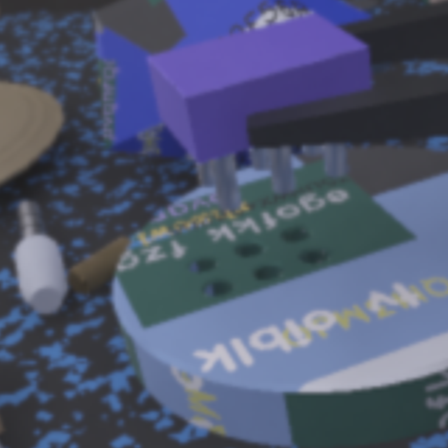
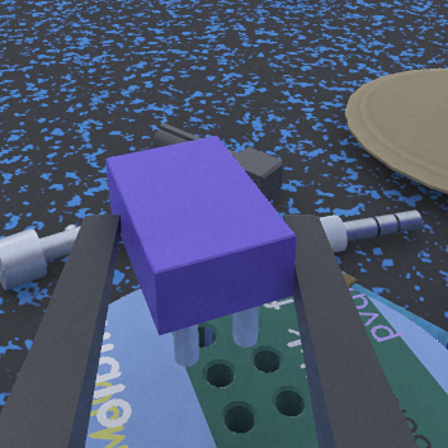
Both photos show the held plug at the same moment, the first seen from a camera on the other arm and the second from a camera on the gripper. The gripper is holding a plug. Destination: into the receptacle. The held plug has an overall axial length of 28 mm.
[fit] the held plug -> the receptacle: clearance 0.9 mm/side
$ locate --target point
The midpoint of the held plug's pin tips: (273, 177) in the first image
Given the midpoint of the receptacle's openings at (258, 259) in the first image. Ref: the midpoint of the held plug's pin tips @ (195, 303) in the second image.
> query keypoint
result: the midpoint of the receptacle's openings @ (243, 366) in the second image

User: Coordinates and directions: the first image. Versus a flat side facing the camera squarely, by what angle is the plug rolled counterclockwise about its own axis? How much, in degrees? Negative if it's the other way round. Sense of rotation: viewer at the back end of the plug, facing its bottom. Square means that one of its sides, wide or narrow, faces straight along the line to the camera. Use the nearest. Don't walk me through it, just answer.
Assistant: 18
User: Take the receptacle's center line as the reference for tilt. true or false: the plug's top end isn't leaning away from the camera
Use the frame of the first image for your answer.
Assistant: true
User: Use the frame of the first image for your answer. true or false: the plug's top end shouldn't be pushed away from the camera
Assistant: false
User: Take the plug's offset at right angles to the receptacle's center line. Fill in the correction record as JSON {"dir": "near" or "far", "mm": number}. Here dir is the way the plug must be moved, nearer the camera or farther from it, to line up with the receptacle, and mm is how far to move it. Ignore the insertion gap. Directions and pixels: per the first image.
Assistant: {"dir": "far", "mm": 11.5}
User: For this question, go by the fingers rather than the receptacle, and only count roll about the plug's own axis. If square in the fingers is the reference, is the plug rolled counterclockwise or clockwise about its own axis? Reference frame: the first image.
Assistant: Counterclockwise
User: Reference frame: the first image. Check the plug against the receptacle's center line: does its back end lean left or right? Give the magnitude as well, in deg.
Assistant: 0°
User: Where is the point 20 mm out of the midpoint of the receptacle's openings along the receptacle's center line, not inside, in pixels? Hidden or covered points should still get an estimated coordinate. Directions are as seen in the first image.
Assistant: (245, 183)
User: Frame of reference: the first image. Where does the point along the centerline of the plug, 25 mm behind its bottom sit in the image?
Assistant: (256, 64)
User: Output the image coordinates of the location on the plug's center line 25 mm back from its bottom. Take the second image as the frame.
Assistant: (191, 203)
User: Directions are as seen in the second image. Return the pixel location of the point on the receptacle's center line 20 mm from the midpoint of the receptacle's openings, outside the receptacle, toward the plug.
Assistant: (246, 300)
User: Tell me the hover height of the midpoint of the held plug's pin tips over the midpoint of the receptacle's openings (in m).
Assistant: 0.0258 m
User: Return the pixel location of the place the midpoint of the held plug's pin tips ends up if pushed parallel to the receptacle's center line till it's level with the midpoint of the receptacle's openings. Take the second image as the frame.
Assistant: (196, 391)
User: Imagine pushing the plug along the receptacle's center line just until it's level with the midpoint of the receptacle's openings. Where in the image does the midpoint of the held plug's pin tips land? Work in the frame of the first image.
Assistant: (290, 279)
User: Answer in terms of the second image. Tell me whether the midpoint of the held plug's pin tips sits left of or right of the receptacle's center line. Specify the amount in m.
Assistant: Left, 0.0108 m
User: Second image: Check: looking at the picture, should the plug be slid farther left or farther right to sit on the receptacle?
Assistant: Farther right
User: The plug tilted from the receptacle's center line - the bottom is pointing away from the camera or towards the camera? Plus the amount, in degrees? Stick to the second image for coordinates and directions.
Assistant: Away, 1°
